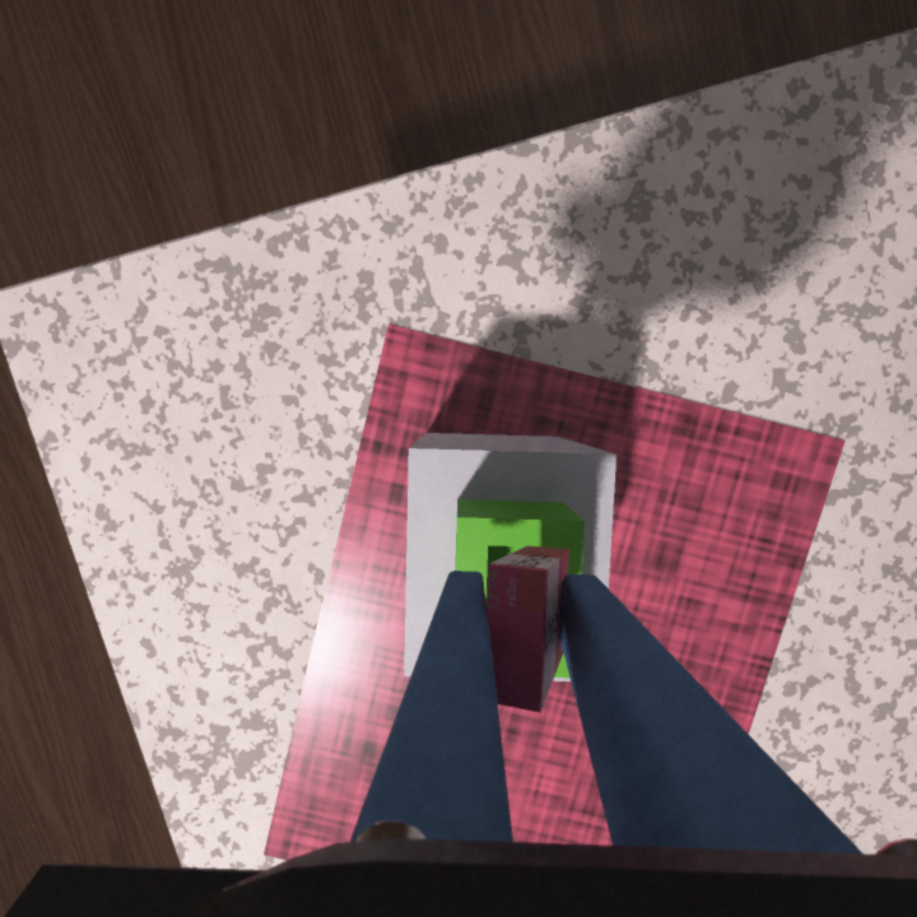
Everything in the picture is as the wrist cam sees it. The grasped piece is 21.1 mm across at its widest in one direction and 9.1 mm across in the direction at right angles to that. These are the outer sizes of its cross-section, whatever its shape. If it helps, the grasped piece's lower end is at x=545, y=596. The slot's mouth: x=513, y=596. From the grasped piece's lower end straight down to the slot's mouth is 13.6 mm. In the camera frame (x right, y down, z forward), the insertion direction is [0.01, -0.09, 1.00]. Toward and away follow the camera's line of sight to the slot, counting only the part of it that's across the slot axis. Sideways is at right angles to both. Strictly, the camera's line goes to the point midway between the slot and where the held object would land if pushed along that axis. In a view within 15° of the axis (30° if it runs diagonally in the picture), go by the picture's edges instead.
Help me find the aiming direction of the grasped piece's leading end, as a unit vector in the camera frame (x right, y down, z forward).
[0.33, 0.09, 0.94]
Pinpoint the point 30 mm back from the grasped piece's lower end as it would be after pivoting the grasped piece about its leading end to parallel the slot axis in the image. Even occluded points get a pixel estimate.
x=579, y=668
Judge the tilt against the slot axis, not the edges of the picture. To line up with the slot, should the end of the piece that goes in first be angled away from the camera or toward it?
toward
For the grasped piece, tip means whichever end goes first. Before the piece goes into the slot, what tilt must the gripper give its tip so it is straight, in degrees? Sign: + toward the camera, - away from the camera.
+17°
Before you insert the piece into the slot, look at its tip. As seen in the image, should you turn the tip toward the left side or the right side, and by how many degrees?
The left side, 14 degrees
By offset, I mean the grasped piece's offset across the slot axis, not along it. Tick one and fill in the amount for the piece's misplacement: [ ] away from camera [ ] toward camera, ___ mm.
Toward camera, 3 mm
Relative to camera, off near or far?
Near
